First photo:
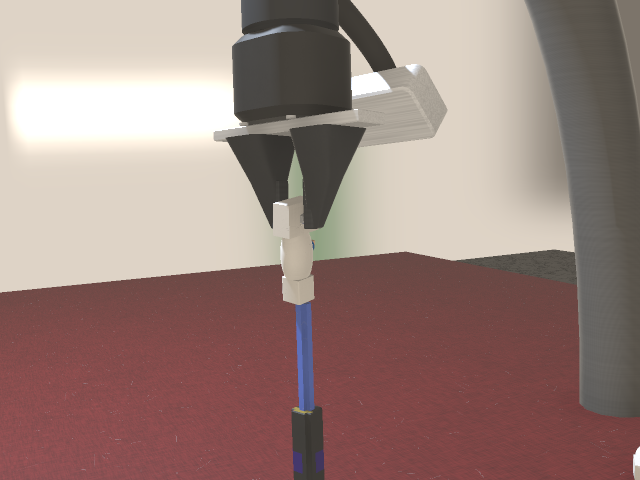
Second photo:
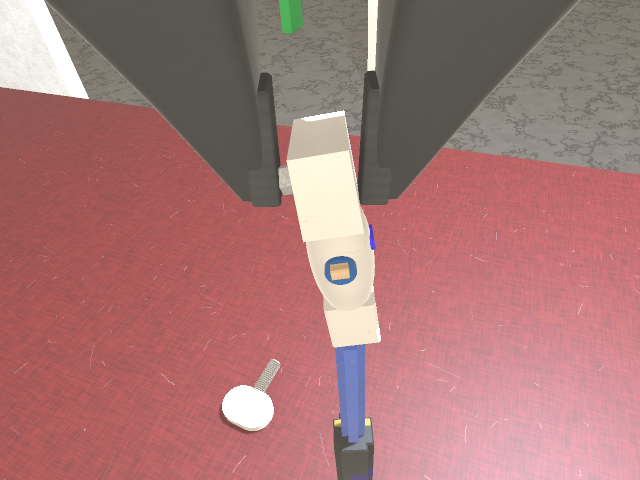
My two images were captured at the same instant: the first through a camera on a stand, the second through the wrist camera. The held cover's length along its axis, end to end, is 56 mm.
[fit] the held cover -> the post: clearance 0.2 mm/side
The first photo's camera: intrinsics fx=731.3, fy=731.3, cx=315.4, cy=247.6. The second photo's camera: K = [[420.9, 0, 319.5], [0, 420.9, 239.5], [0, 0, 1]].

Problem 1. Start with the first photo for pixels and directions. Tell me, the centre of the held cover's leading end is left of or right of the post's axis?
Left
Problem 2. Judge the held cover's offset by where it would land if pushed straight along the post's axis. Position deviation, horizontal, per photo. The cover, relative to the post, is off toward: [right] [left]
Left
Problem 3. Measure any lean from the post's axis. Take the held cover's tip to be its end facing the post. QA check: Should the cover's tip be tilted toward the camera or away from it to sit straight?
The tip should be tilted 10° toward the camera.
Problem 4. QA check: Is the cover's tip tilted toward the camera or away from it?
The tip is tilted 10° away from the camera.
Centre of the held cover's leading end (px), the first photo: [298, 299]
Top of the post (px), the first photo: [303, 302]
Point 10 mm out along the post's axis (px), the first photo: [302, 285]
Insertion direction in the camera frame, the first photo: [0.03, 0.99, 0.13]
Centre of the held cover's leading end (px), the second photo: [355, 327]
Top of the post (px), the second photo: [349, 336]
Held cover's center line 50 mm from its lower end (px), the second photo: [323, 161]
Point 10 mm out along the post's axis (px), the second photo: [348, 314]
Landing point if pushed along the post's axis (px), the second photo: [355, 331]
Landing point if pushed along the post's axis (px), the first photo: [298, 303]
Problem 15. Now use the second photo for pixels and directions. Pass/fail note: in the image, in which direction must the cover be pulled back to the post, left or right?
Left
